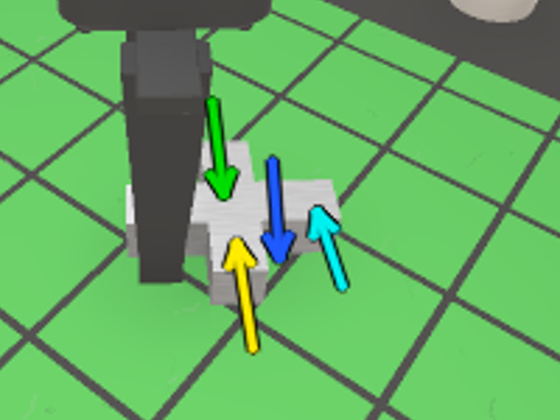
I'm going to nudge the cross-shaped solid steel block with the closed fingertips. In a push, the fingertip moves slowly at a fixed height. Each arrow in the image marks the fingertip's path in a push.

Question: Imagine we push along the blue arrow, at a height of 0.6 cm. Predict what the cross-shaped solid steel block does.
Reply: It slides, and turns clockwise by about 35° (seen from above).
